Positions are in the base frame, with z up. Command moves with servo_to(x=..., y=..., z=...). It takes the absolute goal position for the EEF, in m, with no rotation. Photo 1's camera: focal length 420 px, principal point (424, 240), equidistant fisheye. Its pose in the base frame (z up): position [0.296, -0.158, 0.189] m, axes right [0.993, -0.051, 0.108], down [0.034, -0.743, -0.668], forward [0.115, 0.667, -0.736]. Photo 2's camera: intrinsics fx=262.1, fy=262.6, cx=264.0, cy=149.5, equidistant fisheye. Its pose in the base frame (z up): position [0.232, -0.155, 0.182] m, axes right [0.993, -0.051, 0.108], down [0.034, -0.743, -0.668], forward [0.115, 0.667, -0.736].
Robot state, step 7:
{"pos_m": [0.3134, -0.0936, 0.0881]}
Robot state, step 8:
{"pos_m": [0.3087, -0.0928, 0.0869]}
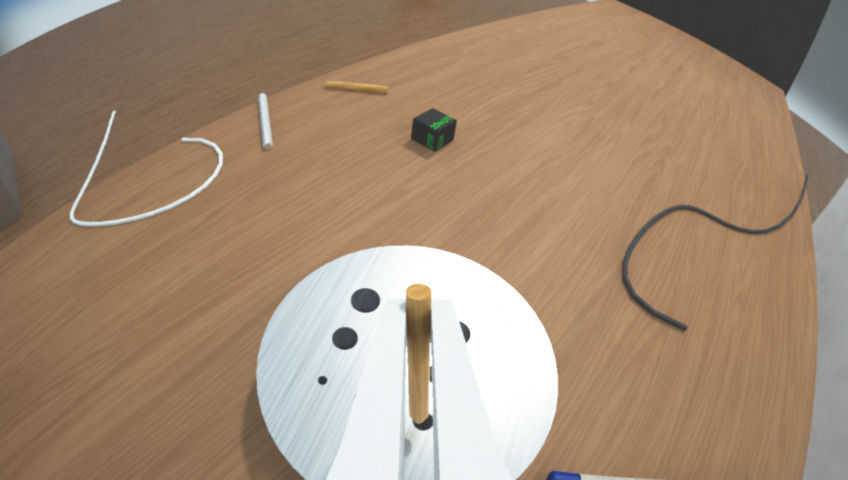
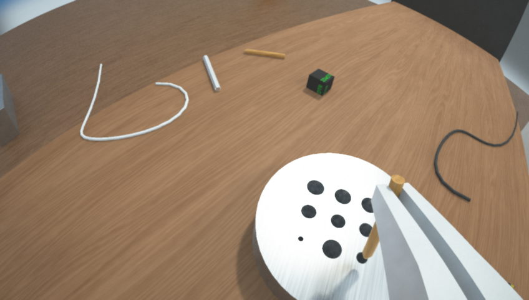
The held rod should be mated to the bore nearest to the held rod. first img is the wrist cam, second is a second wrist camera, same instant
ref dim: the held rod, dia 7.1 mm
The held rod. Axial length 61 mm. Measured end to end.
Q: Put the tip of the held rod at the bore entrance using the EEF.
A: servo_to(x=0.3116, y=-0.0900, z=0.0767)
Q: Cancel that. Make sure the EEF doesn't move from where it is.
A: servo_to(x=0.3087, y=-0.0928, z=0.0869)
